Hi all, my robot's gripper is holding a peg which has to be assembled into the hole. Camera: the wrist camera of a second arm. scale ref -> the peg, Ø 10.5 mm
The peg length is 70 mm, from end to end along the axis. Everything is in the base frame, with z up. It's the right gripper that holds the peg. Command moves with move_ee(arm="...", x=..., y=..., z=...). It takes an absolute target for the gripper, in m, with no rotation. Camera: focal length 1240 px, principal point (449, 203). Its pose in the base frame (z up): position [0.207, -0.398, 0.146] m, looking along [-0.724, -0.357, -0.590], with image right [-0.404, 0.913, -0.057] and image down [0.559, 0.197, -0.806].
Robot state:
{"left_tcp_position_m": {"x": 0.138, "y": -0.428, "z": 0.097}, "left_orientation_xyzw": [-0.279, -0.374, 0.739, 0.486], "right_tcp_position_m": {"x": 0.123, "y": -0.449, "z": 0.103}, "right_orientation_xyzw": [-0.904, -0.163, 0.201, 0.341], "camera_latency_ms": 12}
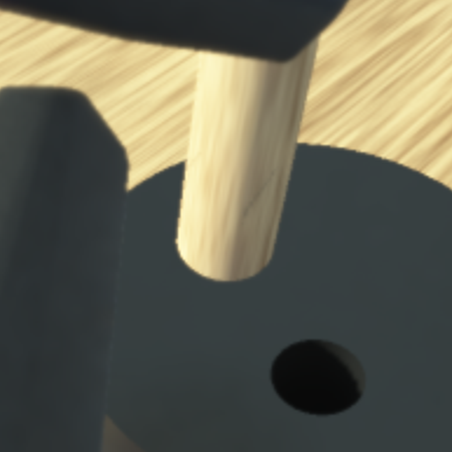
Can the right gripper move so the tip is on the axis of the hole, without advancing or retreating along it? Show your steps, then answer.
Now at {"x": 0.123, "y": -0.449, "z": 0.103}
Move by {"x": -0.003, "y": 0.012, "z": -0.004}
x: 0.123 - 0.003 = 0.120
y: -0.449 + 0.012 = -0.437
z: 0.103 - 0.004 = 0.099
=> move_ee(arm="right", x=0.120, y=-0.437, z=0.099)

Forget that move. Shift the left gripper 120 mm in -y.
move_ee(arm="left", x=0.138, y=-0.548, z=0.097)
